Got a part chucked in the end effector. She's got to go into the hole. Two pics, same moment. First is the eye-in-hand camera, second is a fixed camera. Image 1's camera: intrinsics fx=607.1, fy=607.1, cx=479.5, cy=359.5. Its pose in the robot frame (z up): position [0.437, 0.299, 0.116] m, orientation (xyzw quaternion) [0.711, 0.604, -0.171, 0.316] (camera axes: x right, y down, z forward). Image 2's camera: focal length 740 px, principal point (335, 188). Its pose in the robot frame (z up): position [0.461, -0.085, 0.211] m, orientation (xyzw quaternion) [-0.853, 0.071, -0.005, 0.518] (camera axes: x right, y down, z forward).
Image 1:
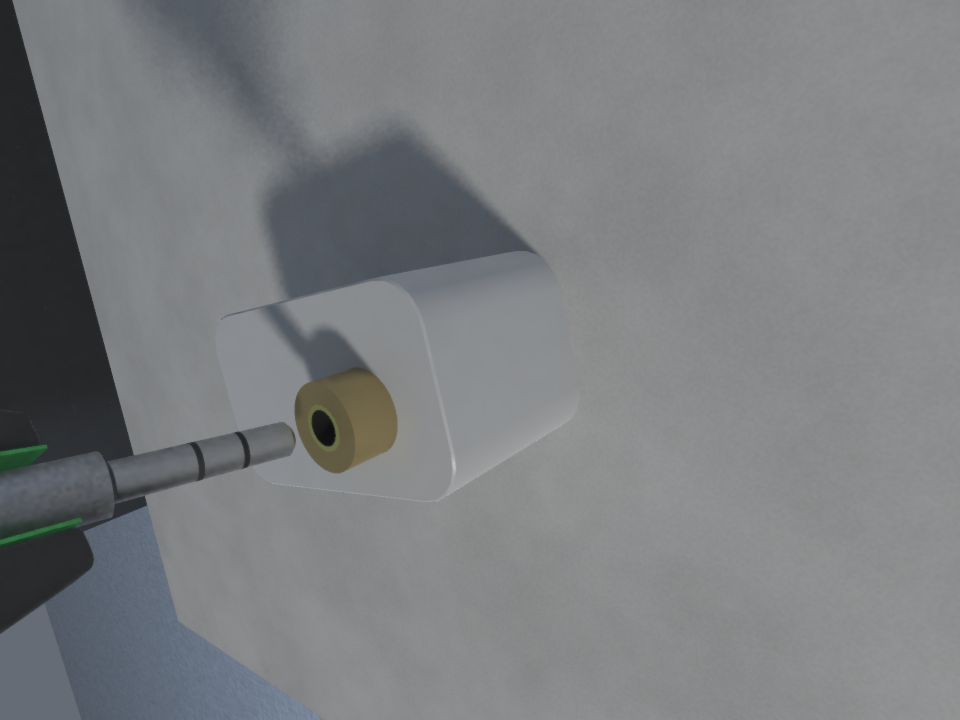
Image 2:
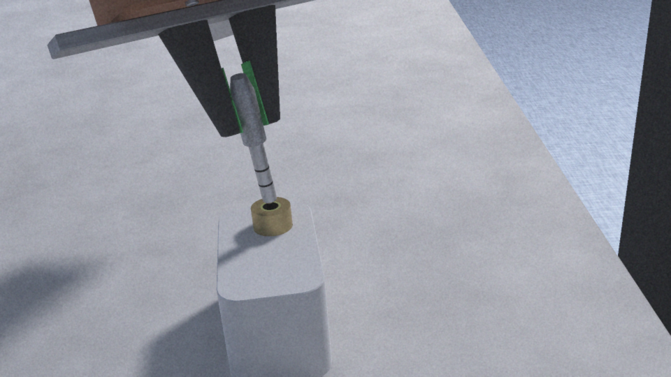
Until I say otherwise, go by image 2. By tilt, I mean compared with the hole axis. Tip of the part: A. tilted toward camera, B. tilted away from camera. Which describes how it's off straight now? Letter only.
B
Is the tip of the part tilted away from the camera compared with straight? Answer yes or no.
yes
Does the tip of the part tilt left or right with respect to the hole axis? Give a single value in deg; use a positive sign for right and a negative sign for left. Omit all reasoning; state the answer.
6
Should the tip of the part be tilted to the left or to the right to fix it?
The tip should be tilted to the left.
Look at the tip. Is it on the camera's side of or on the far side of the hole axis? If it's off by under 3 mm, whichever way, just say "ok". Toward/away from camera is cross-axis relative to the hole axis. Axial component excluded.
camera's side
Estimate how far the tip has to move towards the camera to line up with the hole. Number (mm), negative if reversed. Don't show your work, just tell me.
-3.9
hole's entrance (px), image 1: (323, 428)
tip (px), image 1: (289, 437)
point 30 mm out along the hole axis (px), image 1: (156, 494)
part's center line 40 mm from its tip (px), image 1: (19, 505)
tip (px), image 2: (270, 200)
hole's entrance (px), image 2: (270, 206)
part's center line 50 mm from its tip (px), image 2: (243, 97)
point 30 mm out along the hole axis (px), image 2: (263, 144)
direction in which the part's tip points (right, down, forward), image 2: [0.17, 0.83, 0.52]
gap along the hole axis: 4.9 mm
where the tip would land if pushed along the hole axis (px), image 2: (271, 210)
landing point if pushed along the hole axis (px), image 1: (311, 429)
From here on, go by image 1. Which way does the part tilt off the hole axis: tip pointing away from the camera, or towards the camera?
towards
